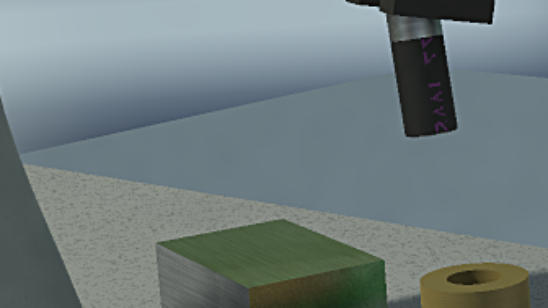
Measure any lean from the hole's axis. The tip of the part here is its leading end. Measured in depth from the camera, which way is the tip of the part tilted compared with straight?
Toward the camera
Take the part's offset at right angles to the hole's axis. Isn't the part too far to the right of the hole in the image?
No
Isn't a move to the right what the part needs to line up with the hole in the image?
Yes
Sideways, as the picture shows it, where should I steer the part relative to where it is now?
Further right
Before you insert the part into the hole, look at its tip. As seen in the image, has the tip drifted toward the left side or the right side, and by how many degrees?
The right side, 5 degrees
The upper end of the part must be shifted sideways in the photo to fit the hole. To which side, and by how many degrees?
Right, 5°
